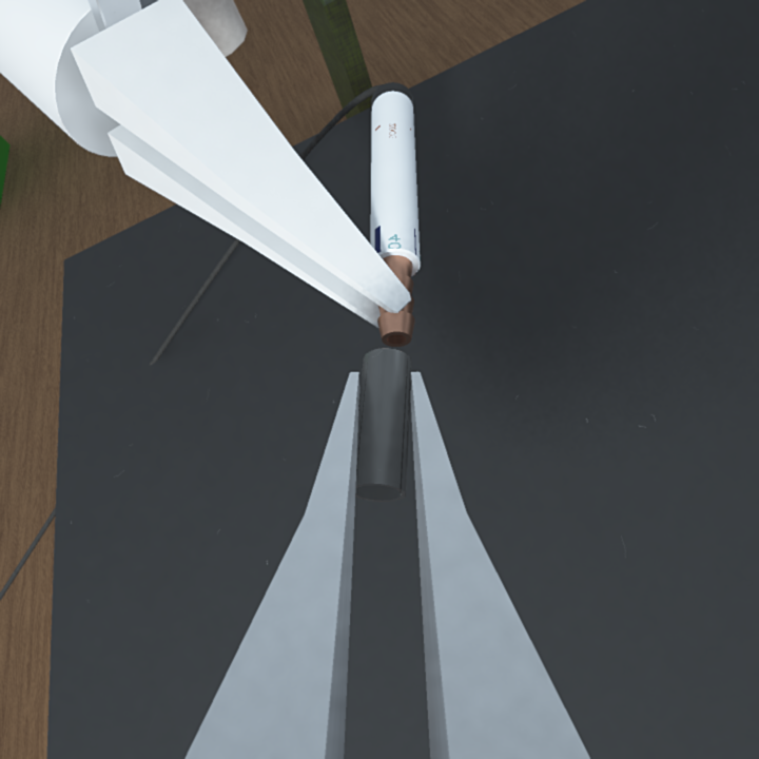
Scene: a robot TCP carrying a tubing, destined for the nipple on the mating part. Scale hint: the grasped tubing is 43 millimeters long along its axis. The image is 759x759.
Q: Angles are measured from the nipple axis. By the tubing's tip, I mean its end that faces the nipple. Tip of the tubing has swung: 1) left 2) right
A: 2
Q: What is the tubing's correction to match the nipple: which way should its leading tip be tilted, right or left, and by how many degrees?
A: Left, 4 degrees
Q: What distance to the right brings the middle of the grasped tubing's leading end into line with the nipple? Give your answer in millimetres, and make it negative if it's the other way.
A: 3
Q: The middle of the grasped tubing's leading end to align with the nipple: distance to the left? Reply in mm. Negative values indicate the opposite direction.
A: -3
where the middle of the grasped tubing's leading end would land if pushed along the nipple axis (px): (387, 337)
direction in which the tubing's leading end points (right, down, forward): [0.07, -0.86, 0.51]
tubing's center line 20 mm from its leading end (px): (383, 417)
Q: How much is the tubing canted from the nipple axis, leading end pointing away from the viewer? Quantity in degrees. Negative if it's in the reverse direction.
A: 4
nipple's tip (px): (396, 339)
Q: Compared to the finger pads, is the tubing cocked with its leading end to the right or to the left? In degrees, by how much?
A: 4° right
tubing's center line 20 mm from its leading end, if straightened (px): (388, 419)
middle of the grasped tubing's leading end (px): (387, 361)
